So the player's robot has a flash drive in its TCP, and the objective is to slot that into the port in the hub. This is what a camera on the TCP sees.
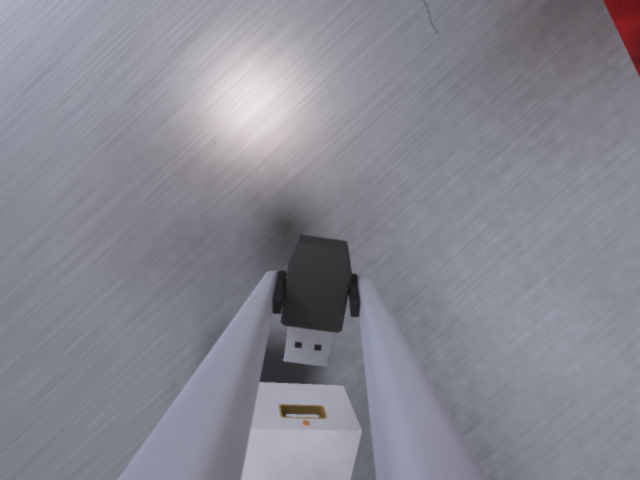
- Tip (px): (305, 360)
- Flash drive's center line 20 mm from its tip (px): (315, 293)
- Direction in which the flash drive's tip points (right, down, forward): [-0.14, 0.95, 0.29]
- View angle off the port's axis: 55 deg

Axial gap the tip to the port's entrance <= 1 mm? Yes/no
No
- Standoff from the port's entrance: 17 mm
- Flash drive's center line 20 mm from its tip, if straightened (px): (318, 293)
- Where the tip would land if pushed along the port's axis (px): (295, 411)

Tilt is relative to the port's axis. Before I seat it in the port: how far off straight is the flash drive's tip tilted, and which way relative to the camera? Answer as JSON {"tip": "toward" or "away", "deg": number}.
{"tip": "away", "deg": 2}

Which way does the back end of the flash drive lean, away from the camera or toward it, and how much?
Toward the camera, 2 degrees.

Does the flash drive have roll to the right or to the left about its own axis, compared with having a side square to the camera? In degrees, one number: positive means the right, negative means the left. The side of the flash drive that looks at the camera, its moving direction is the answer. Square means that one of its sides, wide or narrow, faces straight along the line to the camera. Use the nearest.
2

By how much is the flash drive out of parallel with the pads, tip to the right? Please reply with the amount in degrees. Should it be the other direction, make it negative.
-6

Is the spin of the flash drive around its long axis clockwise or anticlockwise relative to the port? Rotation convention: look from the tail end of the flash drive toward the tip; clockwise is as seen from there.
Clockwise

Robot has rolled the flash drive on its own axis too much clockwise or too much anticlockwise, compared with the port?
clockwise

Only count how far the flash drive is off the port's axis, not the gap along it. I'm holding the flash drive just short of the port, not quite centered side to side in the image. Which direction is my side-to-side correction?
Rightward.

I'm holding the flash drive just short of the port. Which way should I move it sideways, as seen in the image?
Right.
